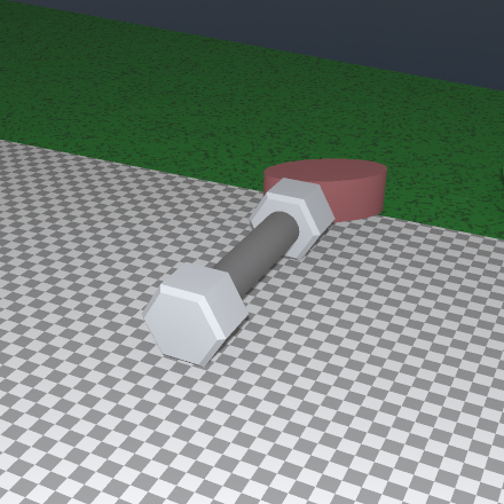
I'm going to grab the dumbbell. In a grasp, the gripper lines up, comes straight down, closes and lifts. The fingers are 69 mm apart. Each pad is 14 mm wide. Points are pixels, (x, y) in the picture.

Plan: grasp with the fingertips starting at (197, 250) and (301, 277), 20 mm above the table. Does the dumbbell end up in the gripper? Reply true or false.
true
